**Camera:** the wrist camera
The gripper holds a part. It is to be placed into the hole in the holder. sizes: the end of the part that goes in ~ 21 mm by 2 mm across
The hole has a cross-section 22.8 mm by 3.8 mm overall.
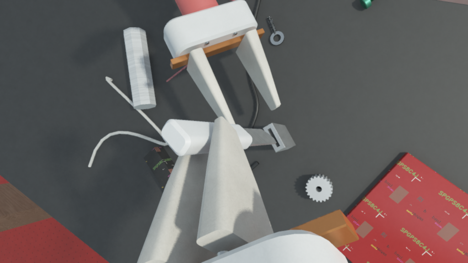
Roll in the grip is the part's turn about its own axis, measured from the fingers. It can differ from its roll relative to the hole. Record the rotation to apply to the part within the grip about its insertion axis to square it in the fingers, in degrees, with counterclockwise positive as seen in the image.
-21°
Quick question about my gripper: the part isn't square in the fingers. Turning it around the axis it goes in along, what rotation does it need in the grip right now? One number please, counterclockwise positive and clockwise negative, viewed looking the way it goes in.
-21°
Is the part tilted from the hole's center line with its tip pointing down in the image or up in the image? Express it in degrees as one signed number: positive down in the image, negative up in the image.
0
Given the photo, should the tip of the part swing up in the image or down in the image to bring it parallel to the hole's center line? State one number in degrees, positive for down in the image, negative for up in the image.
0
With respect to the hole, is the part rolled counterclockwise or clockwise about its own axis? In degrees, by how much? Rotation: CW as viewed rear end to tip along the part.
21° counterclockwise
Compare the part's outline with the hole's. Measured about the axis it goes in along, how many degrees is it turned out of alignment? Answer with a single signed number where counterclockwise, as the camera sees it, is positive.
+21 degrees
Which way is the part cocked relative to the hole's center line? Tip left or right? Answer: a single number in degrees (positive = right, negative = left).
+7
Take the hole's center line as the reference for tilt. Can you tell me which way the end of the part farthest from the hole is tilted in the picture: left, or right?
Left
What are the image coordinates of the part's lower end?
(271, 136)
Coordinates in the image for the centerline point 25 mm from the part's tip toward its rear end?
(261, 136)
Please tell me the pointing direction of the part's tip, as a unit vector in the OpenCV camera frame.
[0.49, 0.03, 0.87]
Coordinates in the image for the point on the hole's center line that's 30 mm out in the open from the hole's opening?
(266, 137)
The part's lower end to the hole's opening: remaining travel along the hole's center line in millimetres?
Hard to tell from nearly end-on: about 3 to 32 mm. A side view would settle it.
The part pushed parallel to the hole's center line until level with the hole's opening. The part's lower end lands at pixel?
(275, 136)
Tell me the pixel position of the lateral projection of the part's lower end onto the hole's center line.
(269, 137)
